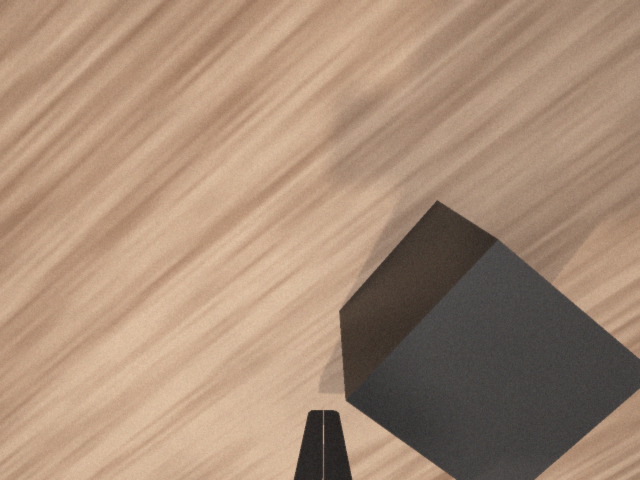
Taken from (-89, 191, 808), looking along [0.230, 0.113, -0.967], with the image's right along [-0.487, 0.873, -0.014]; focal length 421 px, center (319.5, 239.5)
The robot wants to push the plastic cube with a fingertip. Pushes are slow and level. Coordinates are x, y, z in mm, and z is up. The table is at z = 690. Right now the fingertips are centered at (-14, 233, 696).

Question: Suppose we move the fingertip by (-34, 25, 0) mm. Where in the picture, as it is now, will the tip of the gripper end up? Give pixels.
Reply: (452, 364)

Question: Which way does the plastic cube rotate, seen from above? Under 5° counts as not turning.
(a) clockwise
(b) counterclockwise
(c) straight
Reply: b
